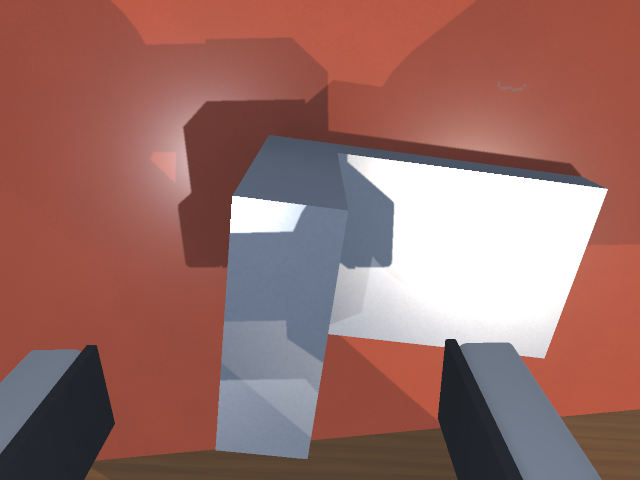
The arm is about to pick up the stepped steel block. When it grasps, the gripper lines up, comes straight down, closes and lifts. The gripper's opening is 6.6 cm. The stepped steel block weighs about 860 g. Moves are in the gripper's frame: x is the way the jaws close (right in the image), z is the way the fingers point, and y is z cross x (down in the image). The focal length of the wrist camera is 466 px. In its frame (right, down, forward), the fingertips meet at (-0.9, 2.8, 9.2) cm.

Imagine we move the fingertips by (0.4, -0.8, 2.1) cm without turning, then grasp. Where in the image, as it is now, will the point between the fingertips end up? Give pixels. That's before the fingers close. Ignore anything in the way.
(299, 296)

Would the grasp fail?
No
